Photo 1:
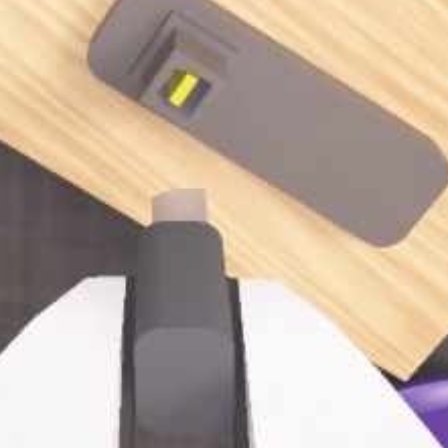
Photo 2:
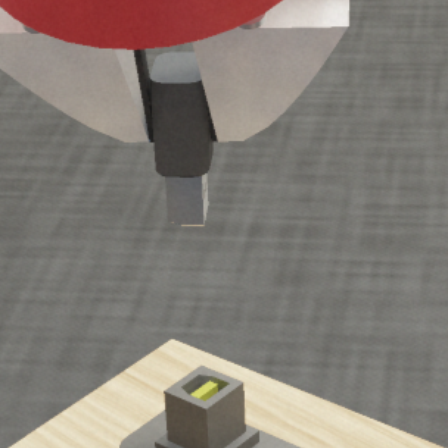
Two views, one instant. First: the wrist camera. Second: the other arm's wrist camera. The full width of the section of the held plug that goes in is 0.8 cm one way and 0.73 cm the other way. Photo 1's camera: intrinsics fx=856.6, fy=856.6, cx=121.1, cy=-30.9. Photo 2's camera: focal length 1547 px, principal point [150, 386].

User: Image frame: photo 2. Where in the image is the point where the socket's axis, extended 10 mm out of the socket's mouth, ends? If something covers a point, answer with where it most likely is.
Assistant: [201, 346]

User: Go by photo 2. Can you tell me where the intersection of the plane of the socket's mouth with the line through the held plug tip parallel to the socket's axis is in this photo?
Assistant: [199, 388]

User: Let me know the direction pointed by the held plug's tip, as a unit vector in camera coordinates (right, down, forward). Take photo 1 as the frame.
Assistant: [0.05, -0.29, 0.96]

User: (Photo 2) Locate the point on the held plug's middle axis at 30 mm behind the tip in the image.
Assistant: [180, 75]

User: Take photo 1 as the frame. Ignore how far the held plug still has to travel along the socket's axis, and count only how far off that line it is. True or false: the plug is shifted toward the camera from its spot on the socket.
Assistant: False

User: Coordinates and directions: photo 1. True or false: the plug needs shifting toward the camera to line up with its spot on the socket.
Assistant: True

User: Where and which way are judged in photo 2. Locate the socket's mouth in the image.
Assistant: [203, 386]

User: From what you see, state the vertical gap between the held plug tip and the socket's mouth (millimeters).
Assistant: 41.2 mm

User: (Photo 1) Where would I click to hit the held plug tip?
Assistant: [178, 213]

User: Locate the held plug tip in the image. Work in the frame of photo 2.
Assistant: [187, 215]

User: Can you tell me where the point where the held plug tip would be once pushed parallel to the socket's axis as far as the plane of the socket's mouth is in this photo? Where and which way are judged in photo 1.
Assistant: [178, 96]

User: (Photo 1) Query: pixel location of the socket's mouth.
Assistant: [183, 91]

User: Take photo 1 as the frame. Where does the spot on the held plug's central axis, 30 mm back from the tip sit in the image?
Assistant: [183, 372]

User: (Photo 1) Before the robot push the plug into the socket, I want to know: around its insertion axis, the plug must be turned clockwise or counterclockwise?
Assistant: Clockwise

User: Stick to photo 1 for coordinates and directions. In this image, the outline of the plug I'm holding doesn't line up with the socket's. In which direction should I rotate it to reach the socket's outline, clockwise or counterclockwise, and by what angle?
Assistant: Clockwise, 34°.

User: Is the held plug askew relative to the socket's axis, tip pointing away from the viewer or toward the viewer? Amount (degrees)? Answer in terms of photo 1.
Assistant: toward, 2°

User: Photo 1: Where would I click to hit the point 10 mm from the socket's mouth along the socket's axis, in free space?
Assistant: [183, 114]
